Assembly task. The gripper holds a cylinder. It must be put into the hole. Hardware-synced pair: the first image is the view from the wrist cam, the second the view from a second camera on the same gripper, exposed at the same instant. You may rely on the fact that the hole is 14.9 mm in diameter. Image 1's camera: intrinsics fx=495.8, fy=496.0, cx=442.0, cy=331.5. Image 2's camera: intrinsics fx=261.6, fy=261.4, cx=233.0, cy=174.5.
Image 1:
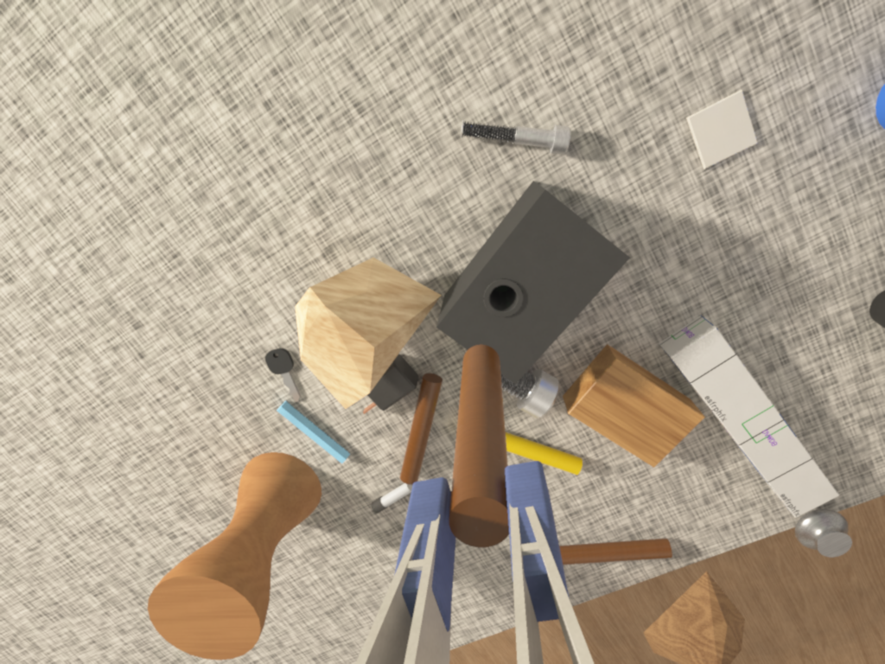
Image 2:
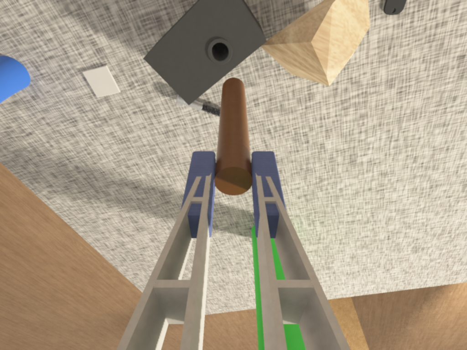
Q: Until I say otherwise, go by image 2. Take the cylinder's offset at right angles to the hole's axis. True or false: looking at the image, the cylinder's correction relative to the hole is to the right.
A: False
